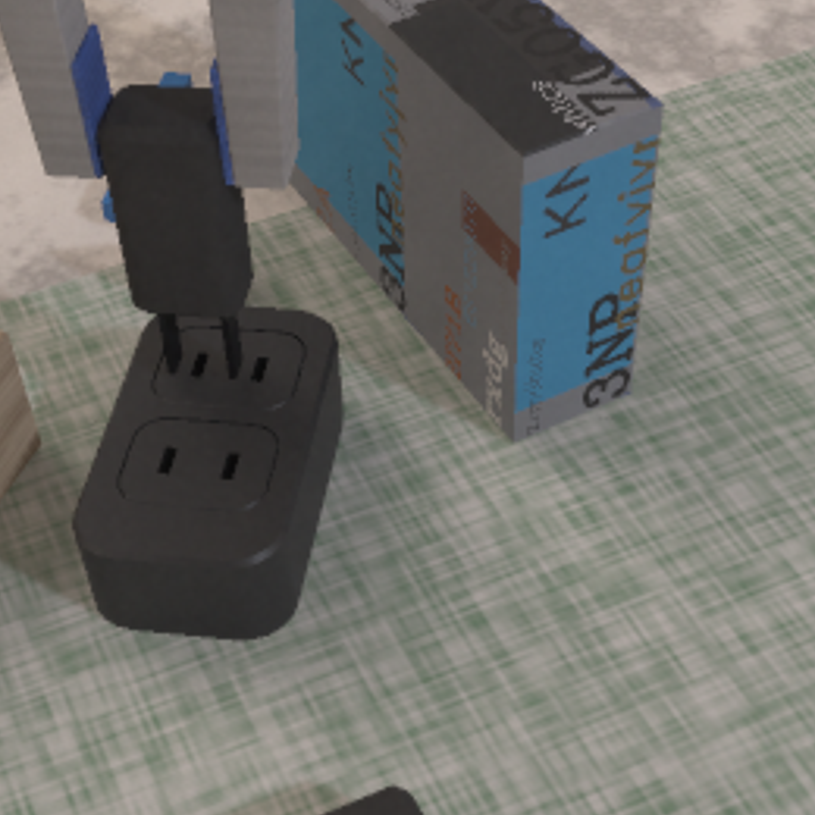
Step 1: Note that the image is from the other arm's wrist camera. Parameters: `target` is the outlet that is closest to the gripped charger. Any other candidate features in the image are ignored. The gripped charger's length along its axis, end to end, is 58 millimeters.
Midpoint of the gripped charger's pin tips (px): x=206, y=368
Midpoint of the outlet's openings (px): x=229, y=367
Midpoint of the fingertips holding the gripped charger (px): x=172, y=161
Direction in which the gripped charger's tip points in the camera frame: [0.05, 0.60, 0.80]
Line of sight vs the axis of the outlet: 49°
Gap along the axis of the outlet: 1 mm
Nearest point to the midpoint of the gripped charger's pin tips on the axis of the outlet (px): x=228, y=362
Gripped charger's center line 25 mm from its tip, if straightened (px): x=188, y=267
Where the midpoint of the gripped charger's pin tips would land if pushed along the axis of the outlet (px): x=206, y=372
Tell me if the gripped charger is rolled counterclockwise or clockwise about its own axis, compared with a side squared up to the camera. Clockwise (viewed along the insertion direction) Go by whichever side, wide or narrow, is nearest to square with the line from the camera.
Clockwise
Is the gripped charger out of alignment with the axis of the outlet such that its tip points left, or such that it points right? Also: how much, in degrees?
Left, 1°
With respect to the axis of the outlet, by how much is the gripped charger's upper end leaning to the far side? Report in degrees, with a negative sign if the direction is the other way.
2
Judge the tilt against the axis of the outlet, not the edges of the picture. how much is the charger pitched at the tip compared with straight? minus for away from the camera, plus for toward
+2°
